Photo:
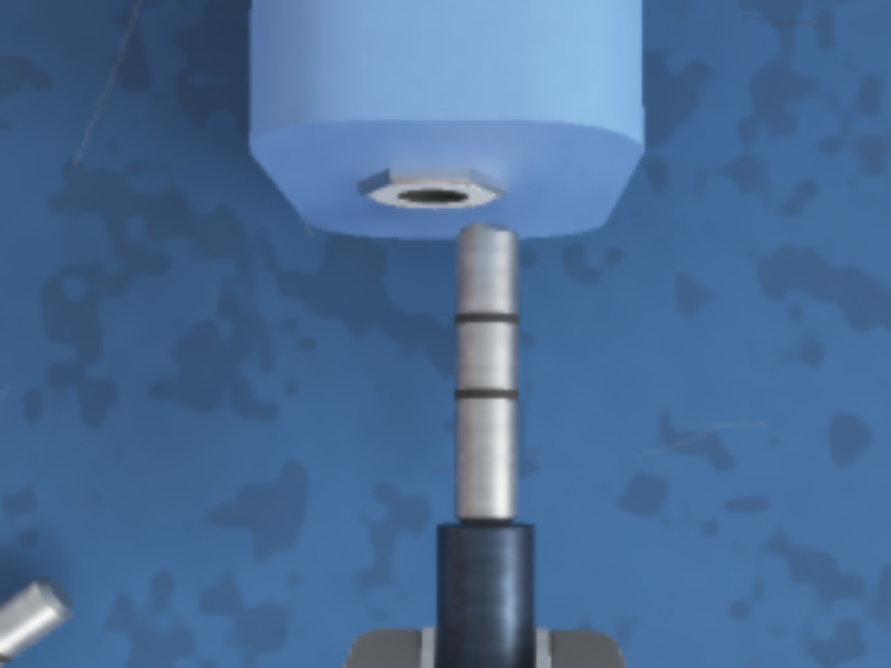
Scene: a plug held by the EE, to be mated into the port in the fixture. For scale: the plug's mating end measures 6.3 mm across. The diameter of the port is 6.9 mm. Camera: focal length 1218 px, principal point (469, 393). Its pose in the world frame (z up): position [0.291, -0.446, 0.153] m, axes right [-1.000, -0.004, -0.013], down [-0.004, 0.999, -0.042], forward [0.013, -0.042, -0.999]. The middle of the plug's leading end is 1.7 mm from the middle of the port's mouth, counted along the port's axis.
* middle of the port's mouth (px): (432, 196)
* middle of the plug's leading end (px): (486, 226)
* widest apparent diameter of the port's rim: 72 px
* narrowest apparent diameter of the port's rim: 15 px
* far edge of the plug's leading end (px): (486, 230)
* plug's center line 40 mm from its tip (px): (485, 626)
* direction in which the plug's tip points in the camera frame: [0.00, -1.00, 0.04]
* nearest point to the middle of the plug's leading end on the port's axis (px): (432, 213)
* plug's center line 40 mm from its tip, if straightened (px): (485, 626)
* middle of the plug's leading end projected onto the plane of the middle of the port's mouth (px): (487, 210)

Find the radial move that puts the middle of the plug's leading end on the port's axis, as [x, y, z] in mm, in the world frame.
[5.2, 0.0, 6.8]

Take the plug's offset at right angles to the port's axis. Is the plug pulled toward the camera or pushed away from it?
pushed

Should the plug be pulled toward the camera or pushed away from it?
pulled

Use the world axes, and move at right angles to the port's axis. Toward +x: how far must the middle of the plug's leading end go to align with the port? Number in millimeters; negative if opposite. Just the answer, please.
5.2

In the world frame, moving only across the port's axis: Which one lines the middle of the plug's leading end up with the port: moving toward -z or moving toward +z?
+z

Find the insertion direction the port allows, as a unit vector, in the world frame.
[0.00, -1.00, 0.00]

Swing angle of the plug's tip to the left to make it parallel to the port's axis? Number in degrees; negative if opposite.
0
